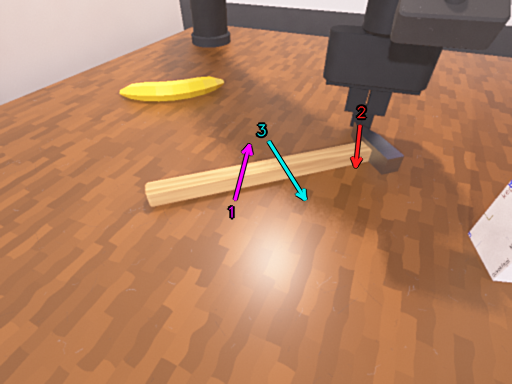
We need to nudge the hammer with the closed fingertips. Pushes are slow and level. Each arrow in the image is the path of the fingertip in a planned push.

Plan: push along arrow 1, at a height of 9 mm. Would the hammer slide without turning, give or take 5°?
No
